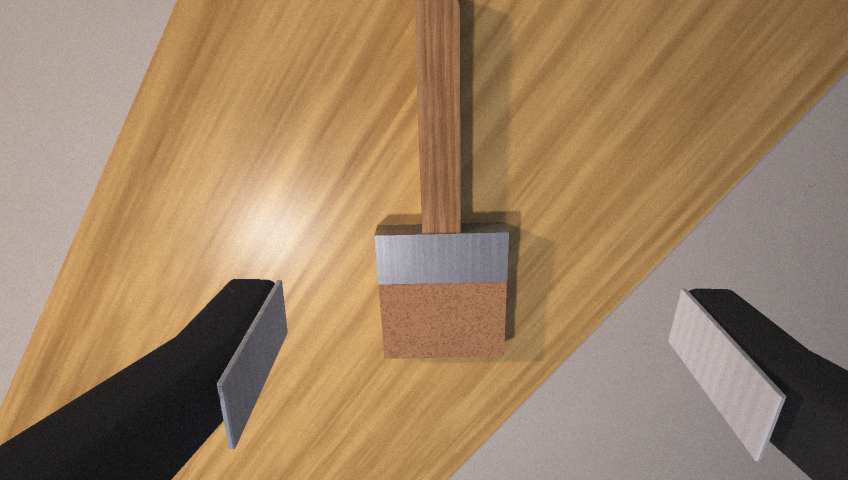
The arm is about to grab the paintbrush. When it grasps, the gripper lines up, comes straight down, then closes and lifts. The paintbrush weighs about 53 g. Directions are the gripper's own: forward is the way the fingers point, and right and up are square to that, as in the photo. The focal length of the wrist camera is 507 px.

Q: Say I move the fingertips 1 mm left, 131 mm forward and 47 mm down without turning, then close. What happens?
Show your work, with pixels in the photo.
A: Open fingertips: (367, 244) and (523, 247)
Their height above the table: 18 mm
Way in: clear.
Between the pads: nothing. They close 5 mm short of it.
Answer: The fingers miss it, and close on air.
